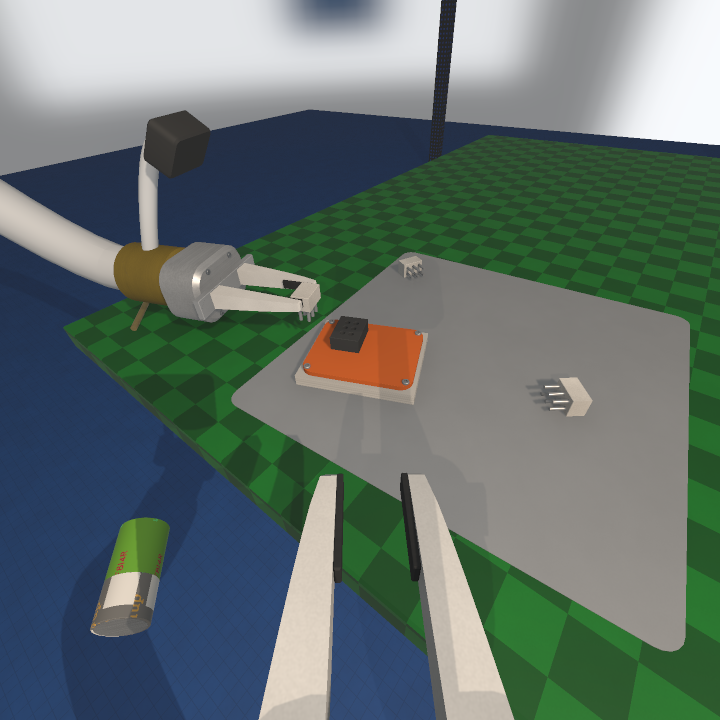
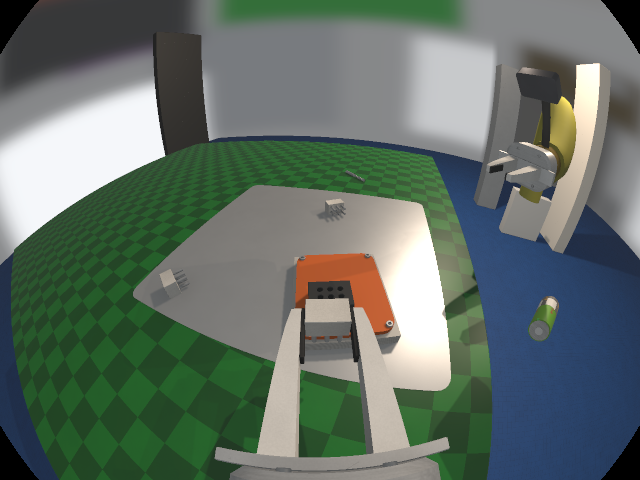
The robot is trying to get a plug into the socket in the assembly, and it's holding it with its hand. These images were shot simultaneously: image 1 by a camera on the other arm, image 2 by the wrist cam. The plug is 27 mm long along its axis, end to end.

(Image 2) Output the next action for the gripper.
Move the plug 1.3 mm to the right and 41.2 mm further from the camera. Then guide it straight in.
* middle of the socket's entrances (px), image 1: [349, 327]
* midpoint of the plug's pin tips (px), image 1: [308, 315]
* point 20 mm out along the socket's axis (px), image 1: [348, 309]
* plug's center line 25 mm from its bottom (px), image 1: [305, 291]
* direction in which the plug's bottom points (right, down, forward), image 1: [0.04, 0.75, 0.66]
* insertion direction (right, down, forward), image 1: [0.04, 0.75, 0.66]
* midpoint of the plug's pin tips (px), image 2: [326, 335]
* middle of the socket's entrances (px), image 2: [330, 292]
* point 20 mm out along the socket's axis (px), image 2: [331, 273]
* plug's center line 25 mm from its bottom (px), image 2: [327, 312]
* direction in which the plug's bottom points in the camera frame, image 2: [0.00, 0.82, 0.57]
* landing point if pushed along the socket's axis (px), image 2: [326, 338]
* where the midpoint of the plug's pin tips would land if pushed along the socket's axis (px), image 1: [309, 318]
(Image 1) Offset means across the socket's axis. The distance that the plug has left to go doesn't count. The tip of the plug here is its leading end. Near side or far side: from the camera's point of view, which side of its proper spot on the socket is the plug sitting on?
Far side
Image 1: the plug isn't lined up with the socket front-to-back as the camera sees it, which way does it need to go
forward, toward the camera
